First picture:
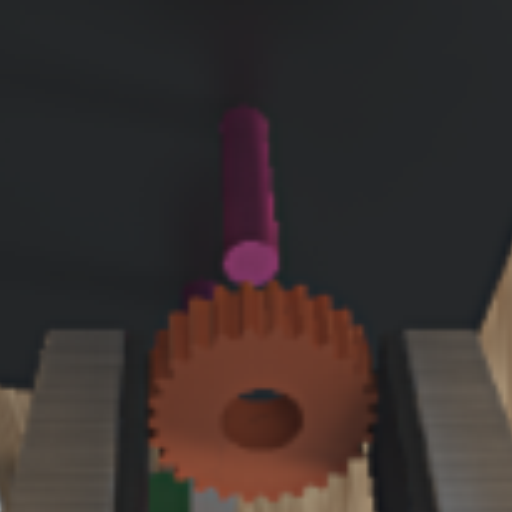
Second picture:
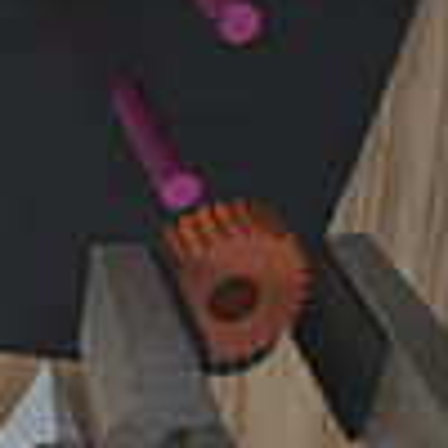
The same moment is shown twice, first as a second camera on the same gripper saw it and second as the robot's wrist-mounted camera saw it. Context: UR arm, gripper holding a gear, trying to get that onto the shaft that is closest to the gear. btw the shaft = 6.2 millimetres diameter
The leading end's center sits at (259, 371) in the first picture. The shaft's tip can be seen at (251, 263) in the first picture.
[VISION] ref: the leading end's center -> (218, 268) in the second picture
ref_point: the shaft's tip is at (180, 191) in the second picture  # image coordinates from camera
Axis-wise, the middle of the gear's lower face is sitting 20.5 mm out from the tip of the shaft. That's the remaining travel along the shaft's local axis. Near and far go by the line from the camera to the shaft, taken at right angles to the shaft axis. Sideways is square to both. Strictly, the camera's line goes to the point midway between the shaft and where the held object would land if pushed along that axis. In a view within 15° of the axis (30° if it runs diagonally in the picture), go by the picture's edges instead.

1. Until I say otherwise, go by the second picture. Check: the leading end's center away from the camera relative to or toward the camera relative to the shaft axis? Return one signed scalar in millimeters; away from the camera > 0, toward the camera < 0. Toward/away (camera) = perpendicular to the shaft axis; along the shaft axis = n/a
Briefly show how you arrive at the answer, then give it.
The second picture: leading end at (218, 268), shaft at (180, 191)
The first picture: leading end at (259, 371), shaft at (251, 263)
Let g be the gap along the axis, d the offset away from the second picture's camera, and s the offset to the right in the second picture
s ≈ -0.4 mm
In the second picture it looks 12.4 mm out along the axis: 0.59 g + 0.81 d = 12.4
In the first picture it looks 11.2 mm out along the axis: 0.57 g - 0.73 d + 0.39 s = 11.2
Solving: g = 20.5 mm, d = 0.4 mm
Answer: +0.4
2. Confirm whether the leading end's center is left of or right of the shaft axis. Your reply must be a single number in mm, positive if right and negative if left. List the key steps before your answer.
Leading end at (218, 268), shaft at (180, 191)
Gap along the axis ≈ 20.5 mm
Pushed straight on, it lands at (179, 194)
Its miss has a component of 2.4 px left
Scale that way ≈ 6.29 px/mm
Offset = 2.4 / 6.29 = 0.4 mm
Answer: -0.4
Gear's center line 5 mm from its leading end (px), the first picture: (261, 402)
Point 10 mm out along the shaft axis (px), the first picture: (254, 315)
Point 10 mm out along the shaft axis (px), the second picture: (198, 225)
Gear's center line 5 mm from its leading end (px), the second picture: (228, 288)
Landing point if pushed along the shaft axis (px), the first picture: (252, 259)
